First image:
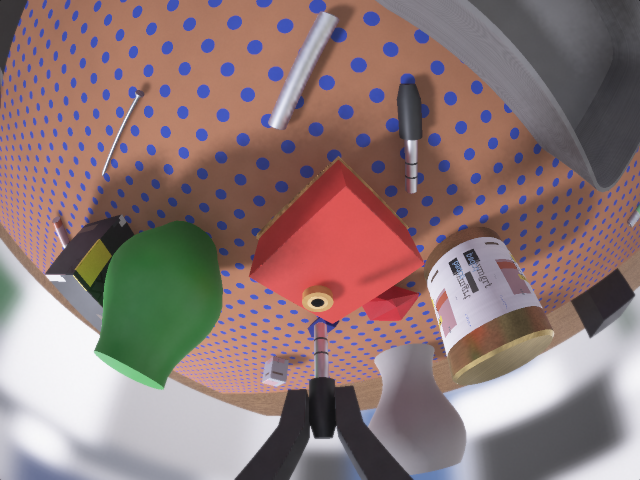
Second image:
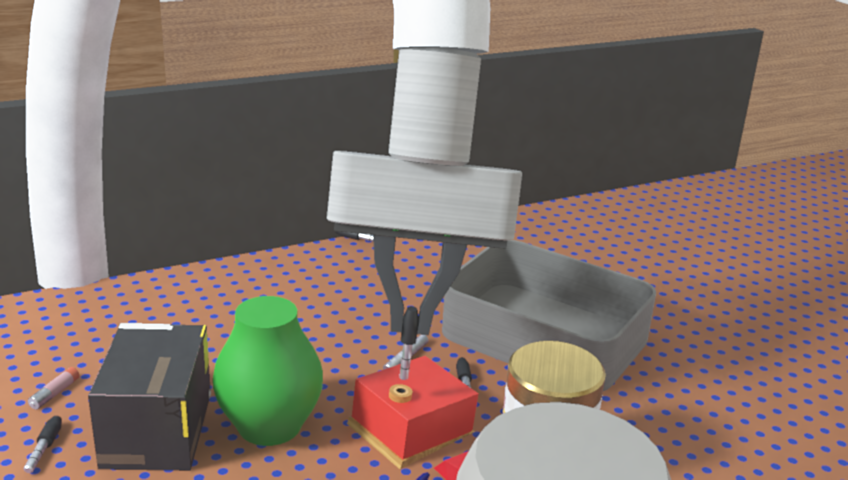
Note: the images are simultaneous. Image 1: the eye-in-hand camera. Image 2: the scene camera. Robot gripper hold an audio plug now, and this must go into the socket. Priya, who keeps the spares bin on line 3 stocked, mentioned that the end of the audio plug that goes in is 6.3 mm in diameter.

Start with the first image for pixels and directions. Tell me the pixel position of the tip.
(320, 324)

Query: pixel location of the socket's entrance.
(317, 302)

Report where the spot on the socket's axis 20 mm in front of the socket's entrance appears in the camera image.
(318, 335)

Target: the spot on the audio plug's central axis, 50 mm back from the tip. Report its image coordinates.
(323, 426)

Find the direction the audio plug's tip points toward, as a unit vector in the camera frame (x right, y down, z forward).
[-0.02, -0.60, 0.80]

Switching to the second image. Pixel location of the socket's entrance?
(400, 390)

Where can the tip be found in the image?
(403, 378)

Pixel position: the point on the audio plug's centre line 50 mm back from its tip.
(411, 315)

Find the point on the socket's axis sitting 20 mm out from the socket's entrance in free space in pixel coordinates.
(404, 366)

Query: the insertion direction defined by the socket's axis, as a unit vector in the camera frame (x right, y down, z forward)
[-0.12, 0.91, 0.41]

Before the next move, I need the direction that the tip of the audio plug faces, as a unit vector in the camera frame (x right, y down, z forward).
[-0.11, 0.90, 0.41]

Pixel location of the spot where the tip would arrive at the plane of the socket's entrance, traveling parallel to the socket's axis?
(401, 392)

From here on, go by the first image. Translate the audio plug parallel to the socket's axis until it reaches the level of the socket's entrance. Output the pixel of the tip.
(319, 306)

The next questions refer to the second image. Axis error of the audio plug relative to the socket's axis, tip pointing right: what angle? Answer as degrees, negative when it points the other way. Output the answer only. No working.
0

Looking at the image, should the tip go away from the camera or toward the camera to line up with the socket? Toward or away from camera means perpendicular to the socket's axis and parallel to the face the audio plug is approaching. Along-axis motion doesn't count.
away

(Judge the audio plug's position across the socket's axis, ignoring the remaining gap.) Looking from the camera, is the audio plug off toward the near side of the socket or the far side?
Near side
